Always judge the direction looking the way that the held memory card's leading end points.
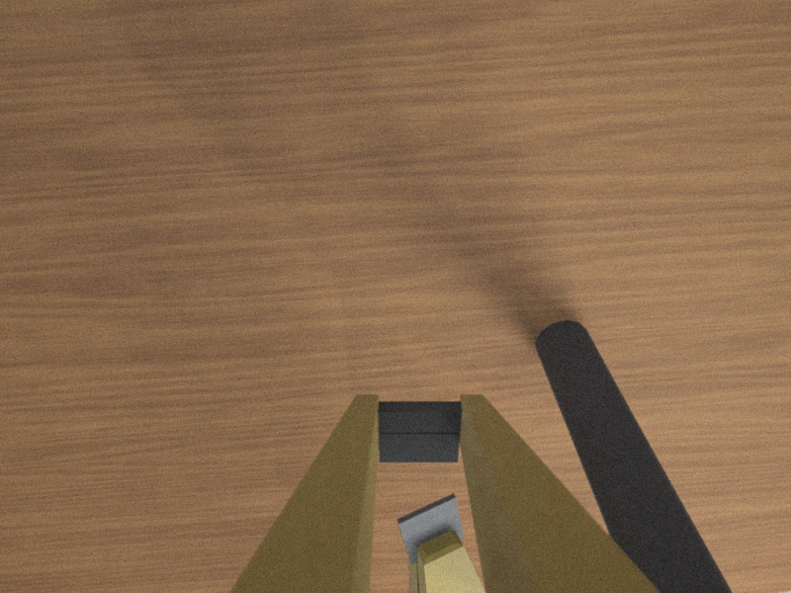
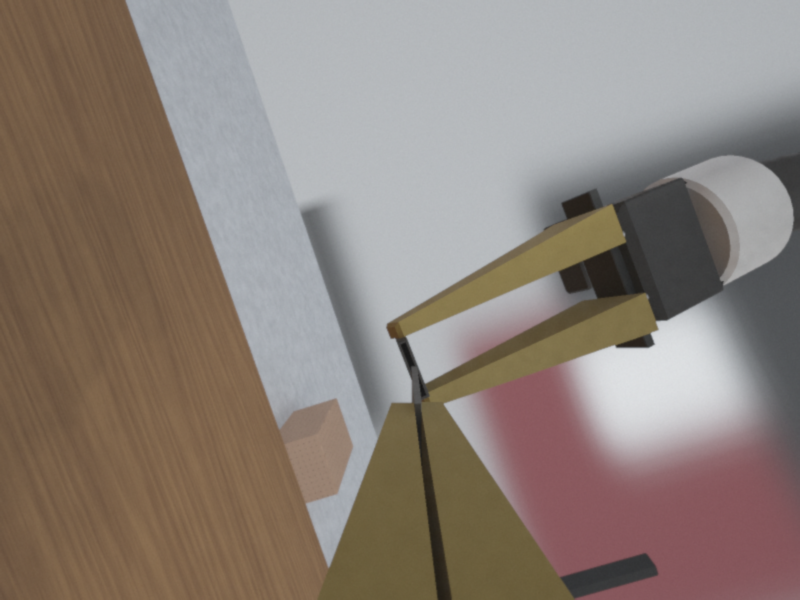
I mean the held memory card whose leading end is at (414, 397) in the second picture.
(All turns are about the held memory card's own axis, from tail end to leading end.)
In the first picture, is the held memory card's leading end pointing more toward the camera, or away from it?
Toward

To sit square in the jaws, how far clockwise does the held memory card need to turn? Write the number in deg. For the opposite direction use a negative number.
0
